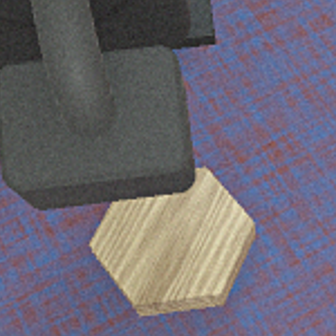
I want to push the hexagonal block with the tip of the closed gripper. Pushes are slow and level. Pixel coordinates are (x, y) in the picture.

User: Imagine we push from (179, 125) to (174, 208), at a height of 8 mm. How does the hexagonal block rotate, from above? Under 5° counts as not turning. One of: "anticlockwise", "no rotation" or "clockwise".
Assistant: no rotation
